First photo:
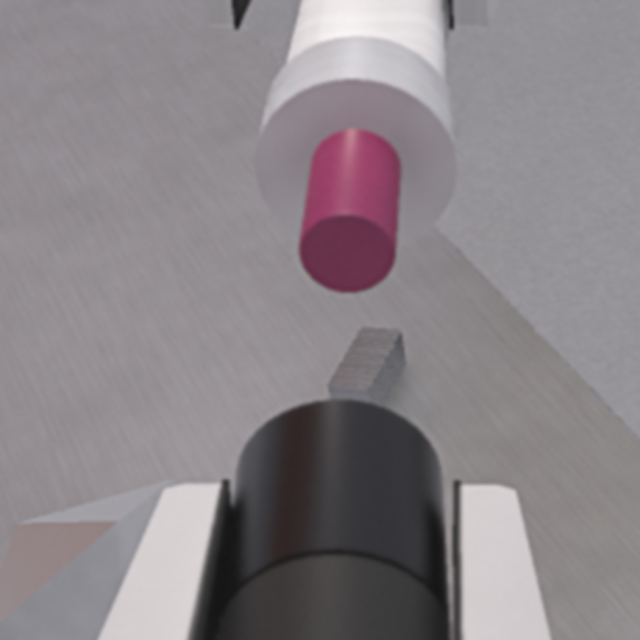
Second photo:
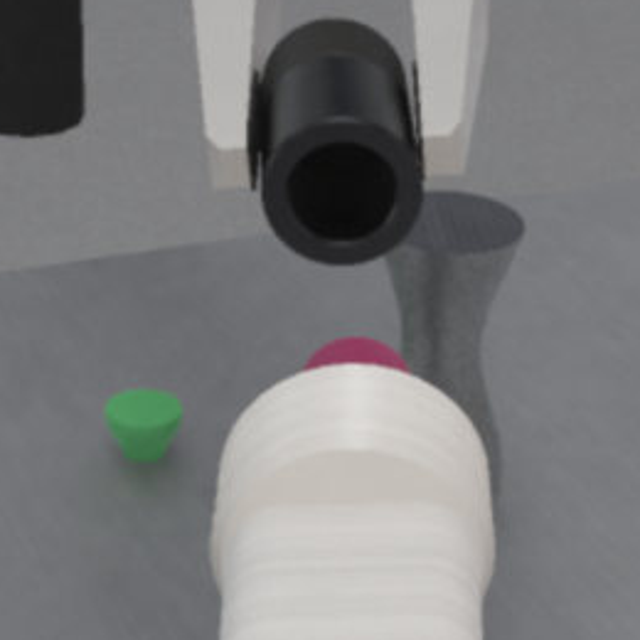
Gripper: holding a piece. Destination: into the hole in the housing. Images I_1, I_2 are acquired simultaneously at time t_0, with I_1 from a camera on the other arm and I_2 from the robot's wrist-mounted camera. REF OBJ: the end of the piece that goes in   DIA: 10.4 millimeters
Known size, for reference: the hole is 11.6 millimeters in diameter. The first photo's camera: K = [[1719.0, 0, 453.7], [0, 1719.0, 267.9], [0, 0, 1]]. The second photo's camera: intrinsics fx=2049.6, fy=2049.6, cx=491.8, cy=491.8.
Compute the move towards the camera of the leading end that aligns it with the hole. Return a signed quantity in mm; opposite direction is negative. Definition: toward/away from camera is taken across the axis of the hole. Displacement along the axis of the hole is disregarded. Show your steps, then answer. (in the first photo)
The first photo: leading end at [347, 254], hole at [339, 479]
The second photo: leading end at [356, 384], hole at [342, 194]
Let g be the gap along the axis, d the offset away from the first photo's camera, and s the offset to the right in the first photo
s ≈ 0.2 mm
In the first photo it looks 23.6 mm out along the axis: 0.63 g - 0.78 d = 23.6
In the second photo it looks 17.5 mm out along the axis: 0.41 g + 0.91 d + 0.05 s = 17.5
Solving: g = 39.3 mm, d = 1.5 mm
=> 1.5
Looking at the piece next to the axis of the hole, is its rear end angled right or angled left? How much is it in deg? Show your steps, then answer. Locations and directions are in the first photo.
Leading end at [347, 254]
50 mm back along its center line: [369, 44]
If it were straight, that would be at [352, 53]
The difference has a component of 16.7 px right
At about 7.72 px/mm, that's 16.7 / 7.72 = 2.2 mm
Its rear end leans asin(2.2 / 50) = 3° that way, so its leading end points left
=> 3° right
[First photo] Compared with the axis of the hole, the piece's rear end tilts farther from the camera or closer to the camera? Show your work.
Leading end at [347, 254]
50 mm back along its center line: [369, 44]
If it were straight, that would be at [352, 53]
The difference has a component of 9.3 px closer to the camera
At about 7.06 px/mm, that's 9.3 / 7.06 = 1.3 mm
Its rear end leans asin(1.3 / 50) = 1° that way, so its leading end points farther from the camera
=> closer
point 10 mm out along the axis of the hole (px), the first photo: [341, 409]
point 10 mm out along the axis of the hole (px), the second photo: [345, 234]
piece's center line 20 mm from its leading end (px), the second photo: [354, 496]
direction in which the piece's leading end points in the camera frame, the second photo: [-0.05, -0.52, 0.85]
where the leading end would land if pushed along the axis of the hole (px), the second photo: [342, 207]
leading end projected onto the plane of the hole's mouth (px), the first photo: [340, 493]
